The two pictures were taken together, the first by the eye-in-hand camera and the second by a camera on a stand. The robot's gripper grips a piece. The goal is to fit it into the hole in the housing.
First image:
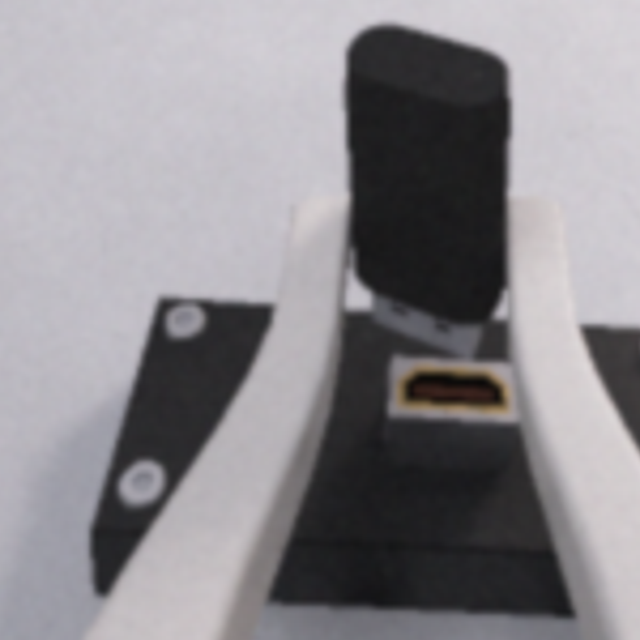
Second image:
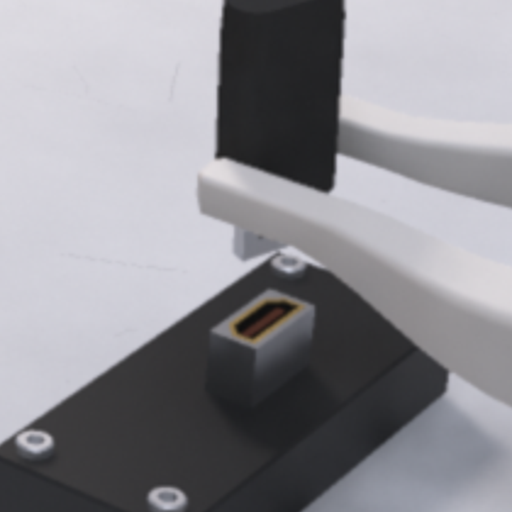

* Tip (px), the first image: (428, 326)
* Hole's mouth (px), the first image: (453, 388)
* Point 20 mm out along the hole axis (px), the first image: (469, 292)
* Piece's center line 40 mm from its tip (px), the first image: (426, 93)
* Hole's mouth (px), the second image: (263, 318)
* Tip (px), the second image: (271, 243)
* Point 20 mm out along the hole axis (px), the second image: (275, 207)
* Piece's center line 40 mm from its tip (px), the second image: (283, 16)
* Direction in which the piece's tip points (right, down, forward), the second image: [0.04, 0.85, 0.52]
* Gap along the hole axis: 17 mm
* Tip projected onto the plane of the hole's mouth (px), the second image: (261, 336)
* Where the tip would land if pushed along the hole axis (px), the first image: (416, 406)

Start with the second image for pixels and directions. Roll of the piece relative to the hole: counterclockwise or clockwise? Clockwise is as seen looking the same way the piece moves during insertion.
Clockwise

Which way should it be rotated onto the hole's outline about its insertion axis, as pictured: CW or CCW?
CCW

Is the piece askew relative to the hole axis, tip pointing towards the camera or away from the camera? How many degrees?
Away, 5 deg

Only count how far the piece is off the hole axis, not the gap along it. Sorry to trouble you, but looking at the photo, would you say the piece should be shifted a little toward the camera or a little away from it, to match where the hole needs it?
away

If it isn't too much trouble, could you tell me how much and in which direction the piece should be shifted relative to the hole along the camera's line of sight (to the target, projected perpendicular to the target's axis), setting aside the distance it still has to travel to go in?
6 mm away from the camera

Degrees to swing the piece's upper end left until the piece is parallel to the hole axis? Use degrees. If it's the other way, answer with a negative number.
-3

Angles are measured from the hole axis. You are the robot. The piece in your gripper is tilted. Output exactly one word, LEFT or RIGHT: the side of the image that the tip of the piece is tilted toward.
RIGHT

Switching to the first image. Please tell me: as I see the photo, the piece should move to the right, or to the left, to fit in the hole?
To the right

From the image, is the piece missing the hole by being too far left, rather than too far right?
Yes

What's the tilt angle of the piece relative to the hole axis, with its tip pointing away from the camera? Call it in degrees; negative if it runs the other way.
1
